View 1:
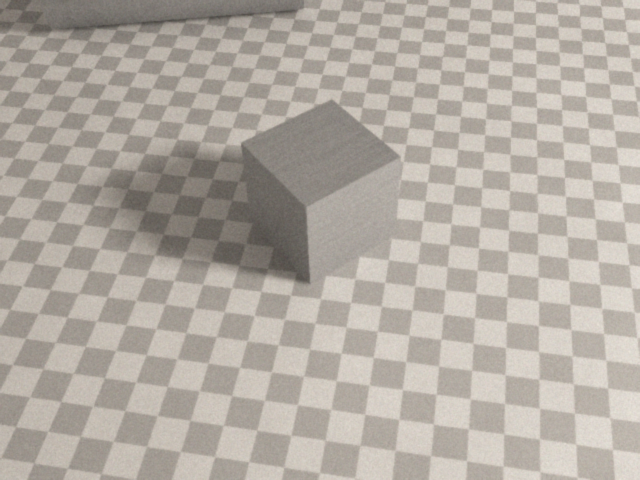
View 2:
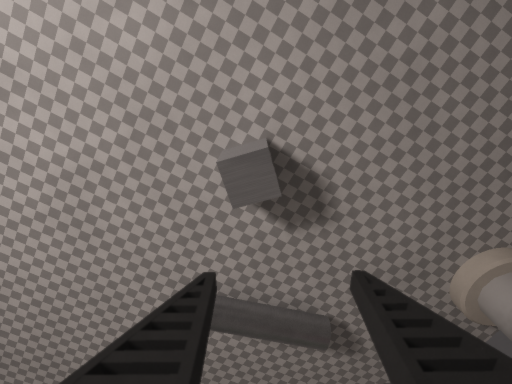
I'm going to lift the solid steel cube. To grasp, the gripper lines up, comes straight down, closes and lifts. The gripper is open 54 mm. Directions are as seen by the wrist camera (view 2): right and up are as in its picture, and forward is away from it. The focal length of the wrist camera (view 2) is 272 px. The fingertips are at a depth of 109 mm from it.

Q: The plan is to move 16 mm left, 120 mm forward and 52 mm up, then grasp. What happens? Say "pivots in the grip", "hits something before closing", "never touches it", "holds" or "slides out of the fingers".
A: holds

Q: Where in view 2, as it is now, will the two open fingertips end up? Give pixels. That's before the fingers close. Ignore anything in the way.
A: (218, 173) and (282, 172)

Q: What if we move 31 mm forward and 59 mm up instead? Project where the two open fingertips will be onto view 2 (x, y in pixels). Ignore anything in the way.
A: (225, 148) and (330, 146)

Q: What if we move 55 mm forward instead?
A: (229, 251) and (319, 250)

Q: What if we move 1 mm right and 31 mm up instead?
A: (218, 203) and (352, 201)

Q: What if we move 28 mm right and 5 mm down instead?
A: (286, 293) and (421, 292)
